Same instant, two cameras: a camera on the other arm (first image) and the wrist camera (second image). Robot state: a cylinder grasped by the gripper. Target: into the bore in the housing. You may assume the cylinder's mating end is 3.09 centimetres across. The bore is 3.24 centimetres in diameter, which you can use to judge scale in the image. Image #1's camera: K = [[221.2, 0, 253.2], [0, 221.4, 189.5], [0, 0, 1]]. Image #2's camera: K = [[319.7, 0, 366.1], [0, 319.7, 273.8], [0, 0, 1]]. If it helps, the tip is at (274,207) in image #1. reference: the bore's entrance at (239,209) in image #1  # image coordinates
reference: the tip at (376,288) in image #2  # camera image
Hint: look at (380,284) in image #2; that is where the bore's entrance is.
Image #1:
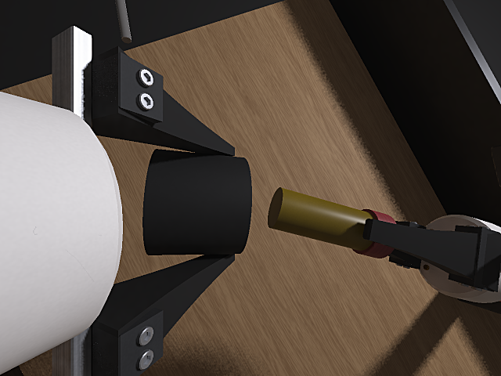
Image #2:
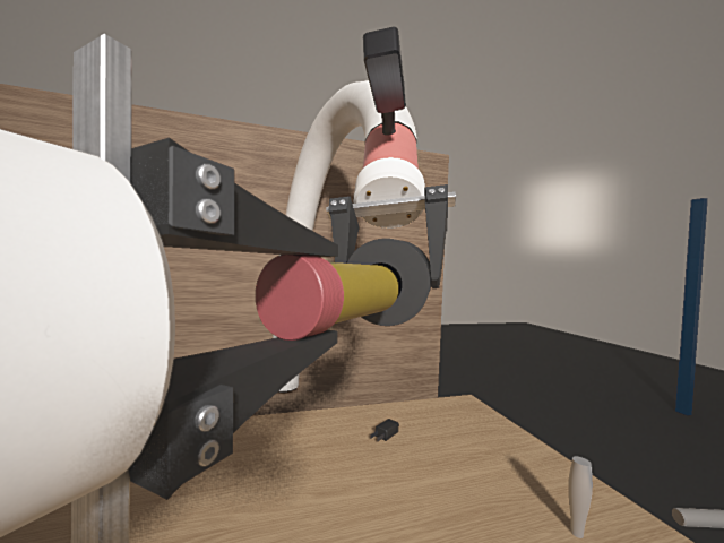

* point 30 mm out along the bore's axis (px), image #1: (279,211)
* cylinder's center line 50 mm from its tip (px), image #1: (335,223)
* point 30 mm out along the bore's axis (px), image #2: (371,289)
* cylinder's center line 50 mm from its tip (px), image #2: (337,292)
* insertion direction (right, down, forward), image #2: [0.24, -0.08, 0.97]
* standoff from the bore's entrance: 26 mm
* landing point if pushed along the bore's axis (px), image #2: (383,284)
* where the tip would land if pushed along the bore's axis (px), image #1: (239,206)
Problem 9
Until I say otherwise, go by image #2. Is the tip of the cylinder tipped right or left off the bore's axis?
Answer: right
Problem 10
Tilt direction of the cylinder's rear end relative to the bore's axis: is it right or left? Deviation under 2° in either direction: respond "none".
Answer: left
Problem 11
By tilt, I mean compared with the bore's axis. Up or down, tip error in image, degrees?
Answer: Down 4°
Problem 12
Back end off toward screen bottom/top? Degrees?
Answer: Toward screen top, 4°
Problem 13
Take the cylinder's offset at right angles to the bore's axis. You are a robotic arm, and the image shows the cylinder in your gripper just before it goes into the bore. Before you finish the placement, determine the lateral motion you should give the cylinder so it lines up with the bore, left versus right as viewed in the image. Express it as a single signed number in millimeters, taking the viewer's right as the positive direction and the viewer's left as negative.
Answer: -2 mm
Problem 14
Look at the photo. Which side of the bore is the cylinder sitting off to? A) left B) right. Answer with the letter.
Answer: B
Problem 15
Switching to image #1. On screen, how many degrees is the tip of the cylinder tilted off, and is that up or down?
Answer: 12°, up
